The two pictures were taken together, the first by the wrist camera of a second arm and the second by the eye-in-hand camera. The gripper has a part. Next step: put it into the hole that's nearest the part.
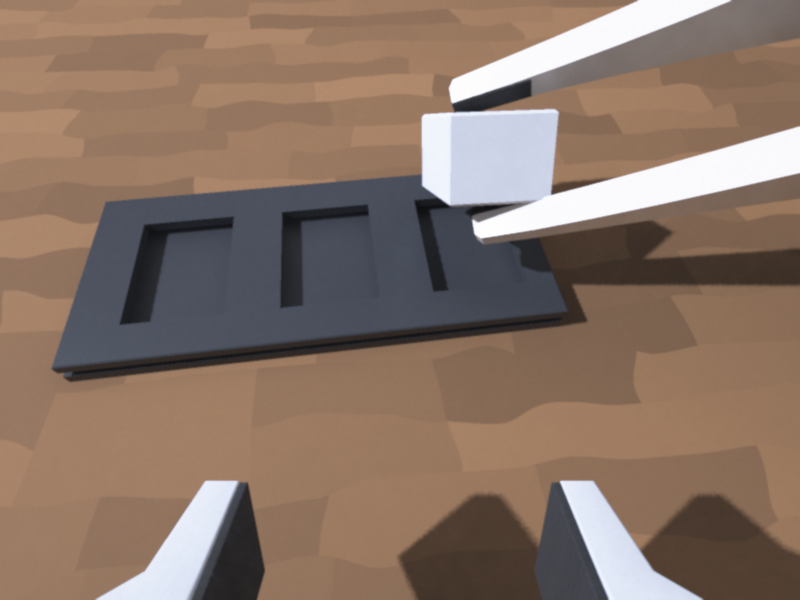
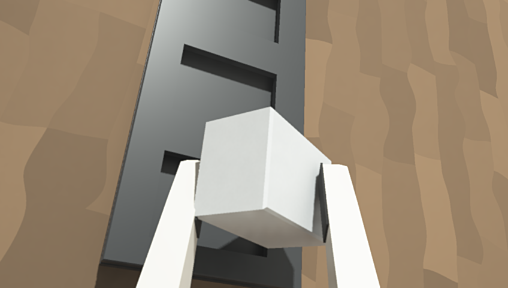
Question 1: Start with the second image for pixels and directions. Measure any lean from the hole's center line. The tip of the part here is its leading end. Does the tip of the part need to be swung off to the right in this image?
Yes.
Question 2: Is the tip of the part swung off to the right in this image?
No.
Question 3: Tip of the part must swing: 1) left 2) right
2
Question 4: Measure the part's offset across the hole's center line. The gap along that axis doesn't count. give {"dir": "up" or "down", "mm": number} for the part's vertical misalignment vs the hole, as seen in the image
{"dir": "down", "mm": 1.2}
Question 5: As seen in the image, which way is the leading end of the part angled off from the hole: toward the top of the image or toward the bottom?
top
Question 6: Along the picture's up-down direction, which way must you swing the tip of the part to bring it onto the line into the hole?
Downward
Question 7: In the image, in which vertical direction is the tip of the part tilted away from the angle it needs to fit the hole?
Up
